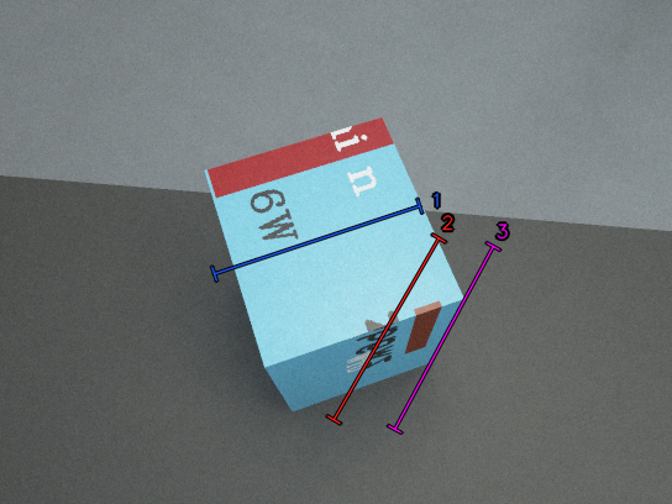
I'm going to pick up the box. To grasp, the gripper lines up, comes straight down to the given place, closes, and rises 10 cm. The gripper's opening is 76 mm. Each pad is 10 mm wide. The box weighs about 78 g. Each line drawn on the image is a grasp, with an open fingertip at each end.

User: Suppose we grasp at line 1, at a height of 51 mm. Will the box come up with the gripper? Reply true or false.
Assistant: true
